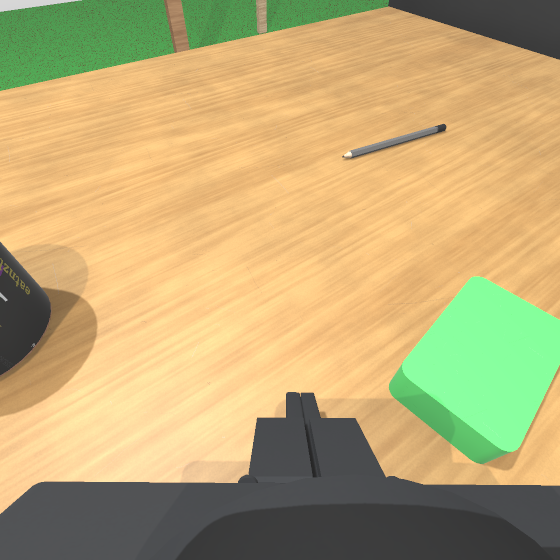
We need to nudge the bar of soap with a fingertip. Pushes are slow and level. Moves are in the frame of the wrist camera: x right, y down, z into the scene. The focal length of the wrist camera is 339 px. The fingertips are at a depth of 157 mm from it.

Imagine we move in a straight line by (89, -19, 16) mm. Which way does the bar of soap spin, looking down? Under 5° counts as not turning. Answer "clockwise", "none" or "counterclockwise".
none

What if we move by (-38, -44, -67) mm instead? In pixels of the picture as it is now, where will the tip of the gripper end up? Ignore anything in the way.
(170, 336)

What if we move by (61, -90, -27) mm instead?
(463, 200)

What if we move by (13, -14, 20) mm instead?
(323, 366)

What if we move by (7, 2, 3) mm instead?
(314, 411)
